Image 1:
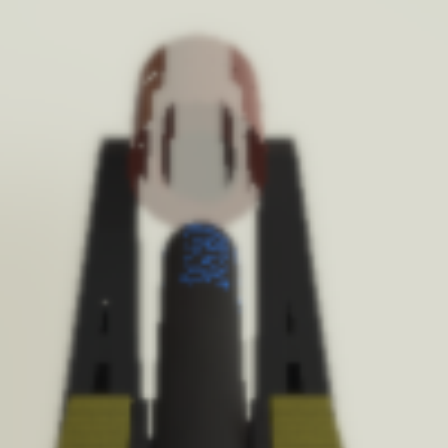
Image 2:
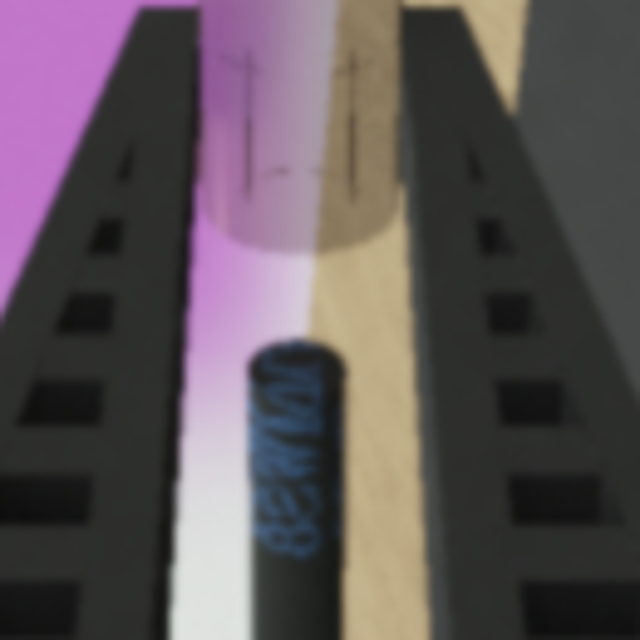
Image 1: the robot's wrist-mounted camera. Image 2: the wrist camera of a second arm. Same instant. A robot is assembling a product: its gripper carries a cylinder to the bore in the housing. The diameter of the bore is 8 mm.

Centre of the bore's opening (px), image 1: (197, 168)
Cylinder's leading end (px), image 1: (200, 257)
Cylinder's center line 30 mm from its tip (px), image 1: (199, 399)
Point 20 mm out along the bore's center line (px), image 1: (197, 247)
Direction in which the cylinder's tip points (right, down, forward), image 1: [0.00, -0.46, 0.89]
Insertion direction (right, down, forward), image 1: [0.00, -0.50, 0.87]
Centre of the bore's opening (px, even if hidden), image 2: (300, 202)
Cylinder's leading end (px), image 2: (297, 369)
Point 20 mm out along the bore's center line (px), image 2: (300, 419)
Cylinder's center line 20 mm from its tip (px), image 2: (297, 571)
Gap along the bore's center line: 11.7 mm
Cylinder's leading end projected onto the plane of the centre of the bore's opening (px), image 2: (296, 237)
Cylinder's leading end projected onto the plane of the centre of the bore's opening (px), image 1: (199, 211)
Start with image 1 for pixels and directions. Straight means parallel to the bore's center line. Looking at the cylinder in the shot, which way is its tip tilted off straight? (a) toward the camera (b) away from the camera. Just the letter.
b
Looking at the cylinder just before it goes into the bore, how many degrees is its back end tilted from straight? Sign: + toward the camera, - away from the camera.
+2°
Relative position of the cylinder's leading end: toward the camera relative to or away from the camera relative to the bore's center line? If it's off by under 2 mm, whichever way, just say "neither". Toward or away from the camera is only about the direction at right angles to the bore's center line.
Away
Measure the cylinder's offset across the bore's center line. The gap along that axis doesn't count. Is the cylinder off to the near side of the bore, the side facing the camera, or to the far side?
far
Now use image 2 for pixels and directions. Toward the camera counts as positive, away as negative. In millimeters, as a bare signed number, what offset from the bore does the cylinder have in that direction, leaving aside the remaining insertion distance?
5.0
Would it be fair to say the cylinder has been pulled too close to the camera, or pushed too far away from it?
pulled
